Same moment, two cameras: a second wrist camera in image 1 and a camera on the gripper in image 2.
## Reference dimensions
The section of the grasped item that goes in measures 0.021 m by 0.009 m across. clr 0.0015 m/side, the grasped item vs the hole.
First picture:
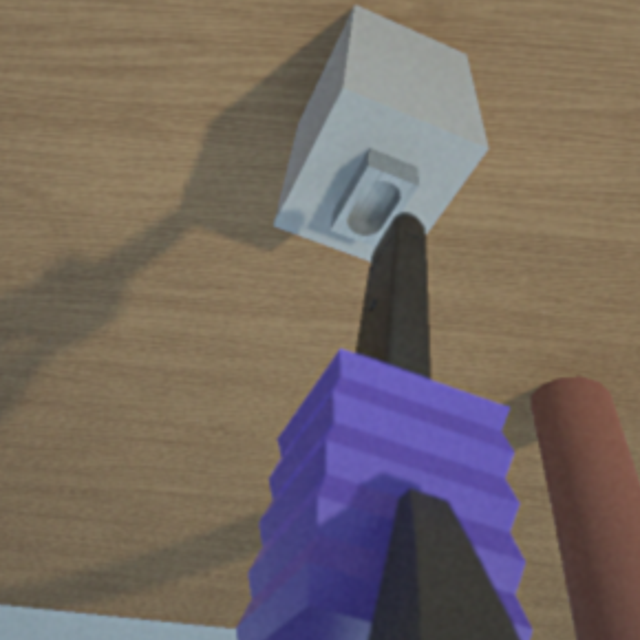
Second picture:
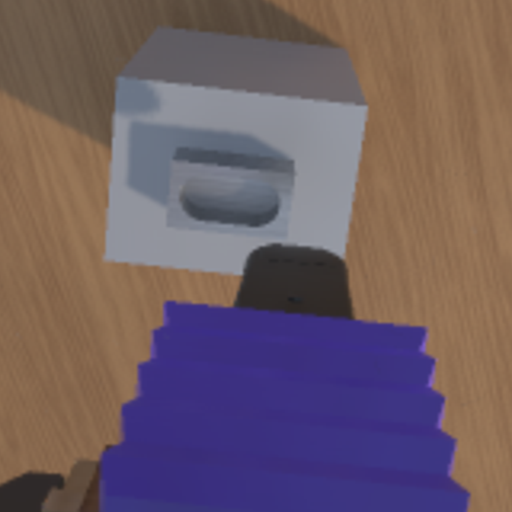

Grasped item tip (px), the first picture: [398, 232]
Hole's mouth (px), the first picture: [373, 209]
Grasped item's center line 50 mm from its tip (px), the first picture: [385, 411]
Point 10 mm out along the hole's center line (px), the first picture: [372, 231]
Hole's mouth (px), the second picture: [230, 201]
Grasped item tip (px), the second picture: [297, 260]
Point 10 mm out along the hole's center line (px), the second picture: [227, 218]
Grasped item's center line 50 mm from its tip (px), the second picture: [286, 406]
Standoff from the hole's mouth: 25 mm
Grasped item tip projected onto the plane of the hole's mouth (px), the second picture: [295, 210]
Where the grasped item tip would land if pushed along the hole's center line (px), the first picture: [397, 174]

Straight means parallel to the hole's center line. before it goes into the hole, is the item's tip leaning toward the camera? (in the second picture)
no

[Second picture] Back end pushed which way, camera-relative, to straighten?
Away from the camera.

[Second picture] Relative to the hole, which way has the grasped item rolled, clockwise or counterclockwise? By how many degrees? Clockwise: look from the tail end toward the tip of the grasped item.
Counterclockwise, 2°

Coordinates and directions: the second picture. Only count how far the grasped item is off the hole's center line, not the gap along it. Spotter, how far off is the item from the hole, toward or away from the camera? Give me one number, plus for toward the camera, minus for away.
-2 mm

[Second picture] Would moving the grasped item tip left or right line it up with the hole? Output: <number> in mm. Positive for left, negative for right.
16

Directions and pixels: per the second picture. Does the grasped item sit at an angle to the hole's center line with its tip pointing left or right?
Right

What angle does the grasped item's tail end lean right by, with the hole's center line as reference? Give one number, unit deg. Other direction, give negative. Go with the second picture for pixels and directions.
-3

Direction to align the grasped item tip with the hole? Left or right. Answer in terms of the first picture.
Left

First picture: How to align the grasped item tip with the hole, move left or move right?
Left
